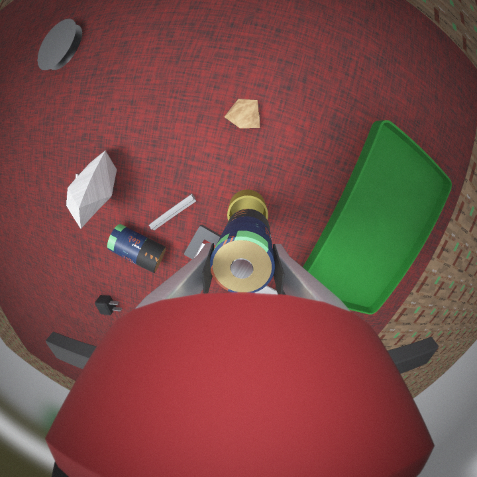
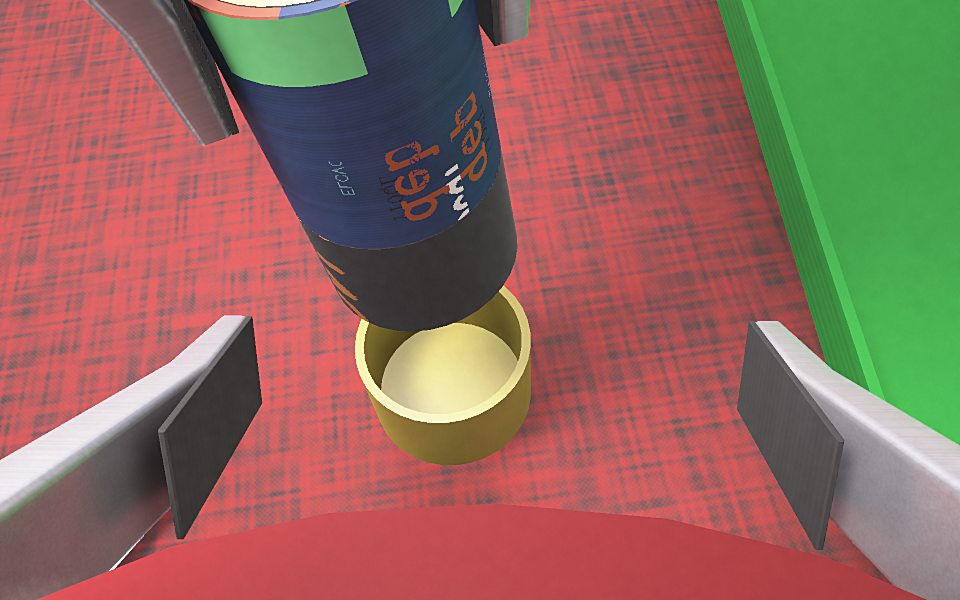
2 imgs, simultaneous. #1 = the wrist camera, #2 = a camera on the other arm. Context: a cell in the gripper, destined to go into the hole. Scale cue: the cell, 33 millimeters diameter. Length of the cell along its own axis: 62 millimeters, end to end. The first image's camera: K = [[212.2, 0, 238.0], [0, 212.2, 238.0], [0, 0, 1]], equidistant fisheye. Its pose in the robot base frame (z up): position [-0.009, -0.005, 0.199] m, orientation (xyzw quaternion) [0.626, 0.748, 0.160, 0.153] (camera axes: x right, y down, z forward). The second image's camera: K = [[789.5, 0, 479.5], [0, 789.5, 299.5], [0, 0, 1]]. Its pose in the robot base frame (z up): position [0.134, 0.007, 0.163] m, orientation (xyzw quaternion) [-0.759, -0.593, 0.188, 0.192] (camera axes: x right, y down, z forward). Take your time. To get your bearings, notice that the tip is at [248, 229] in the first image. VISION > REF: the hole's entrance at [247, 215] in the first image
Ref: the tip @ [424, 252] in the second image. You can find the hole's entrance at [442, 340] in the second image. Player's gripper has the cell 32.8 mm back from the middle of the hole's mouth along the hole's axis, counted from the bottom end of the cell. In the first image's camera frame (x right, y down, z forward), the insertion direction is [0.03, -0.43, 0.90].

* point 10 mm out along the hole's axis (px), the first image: [247, 219]
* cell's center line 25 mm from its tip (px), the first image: [246, 241]
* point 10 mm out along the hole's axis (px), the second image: [437, 316]
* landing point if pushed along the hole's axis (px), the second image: [442, 340]
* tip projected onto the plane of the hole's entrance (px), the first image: [247, 215]
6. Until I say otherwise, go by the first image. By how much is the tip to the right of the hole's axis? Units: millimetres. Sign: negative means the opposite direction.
0
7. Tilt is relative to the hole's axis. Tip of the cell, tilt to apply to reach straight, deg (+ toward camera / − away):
5°
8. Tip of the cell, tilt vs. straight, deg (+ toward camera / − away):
-5°
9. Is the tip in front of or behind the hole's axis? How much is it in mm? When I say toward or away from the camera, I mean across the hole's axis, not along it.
0 mm
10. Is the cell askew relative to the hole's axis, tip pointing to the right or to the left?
right
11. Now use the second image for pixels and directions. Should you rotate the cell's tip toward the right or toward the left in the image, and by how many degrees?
Toward the left, 5°
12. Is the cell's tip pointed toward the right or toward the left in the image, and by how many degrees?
Toward the right, 5°
